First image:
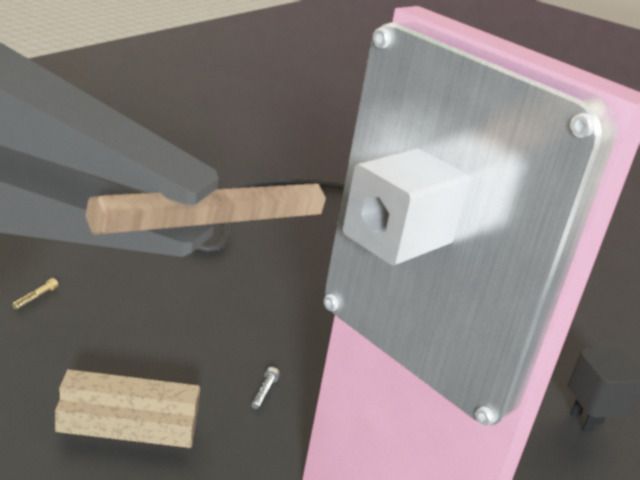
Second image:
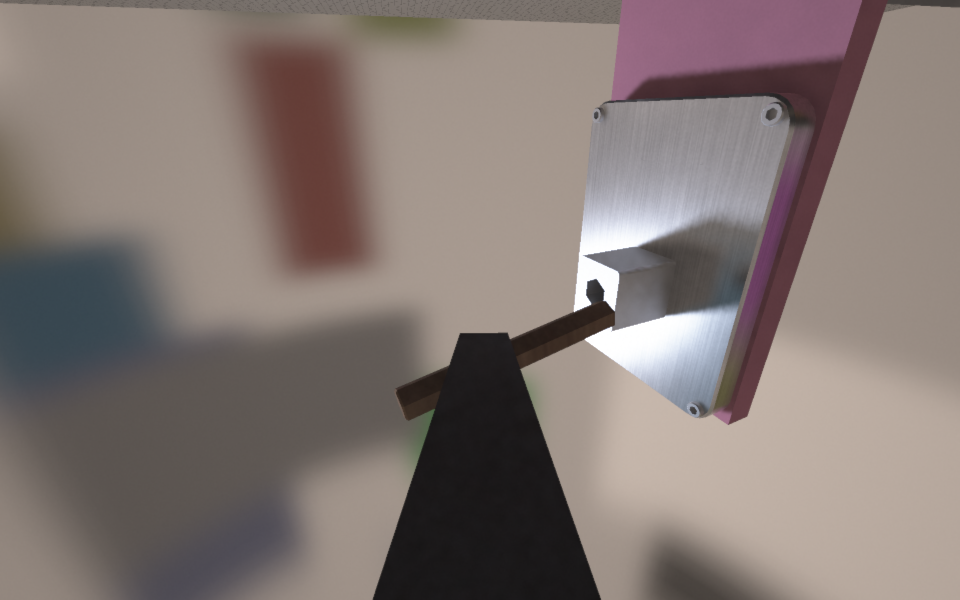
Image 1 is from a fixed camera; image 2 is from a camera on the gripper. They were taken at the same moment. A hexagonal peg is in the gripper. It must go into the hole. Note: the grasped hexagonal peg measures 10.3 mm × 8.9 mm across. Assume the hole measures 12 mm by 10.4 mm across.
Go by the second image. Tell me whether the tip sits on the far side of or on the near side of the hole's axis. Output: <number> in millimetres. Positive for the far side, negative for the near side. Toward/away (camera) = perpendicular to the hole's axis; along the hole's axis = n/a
-15.0

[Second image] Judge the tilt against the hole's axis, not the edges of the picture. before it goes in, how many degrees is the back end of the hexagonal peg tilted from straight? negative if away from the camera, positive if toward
-4°

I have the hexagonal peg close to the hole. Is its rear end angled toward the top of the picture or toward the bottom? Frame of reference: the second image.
Bottom

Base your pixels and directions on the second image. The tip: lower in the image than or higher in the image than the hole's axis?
Lower
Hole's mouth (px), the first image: (375, 214)
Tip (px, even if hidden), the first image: (315, 199)
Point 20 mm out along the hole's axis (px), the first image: (326, 230)
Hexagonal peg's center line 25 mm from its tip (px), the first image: (251, 204)
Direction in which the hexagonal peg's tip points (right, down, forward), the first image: [0.71, -0.09, 0.69]
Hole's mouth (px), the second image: (594, 292)
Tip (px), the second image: (606, 312)
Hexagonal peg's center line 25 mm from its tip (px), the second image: (545, 340)
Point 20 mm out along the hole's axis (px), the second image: (550, 302)
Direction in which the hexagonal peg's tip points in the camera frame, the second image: [0.88, -0.34, 0.33]
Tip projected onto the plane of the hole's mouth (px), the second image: (626, 308)
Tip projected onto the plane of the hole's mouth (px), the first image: (335, 193)
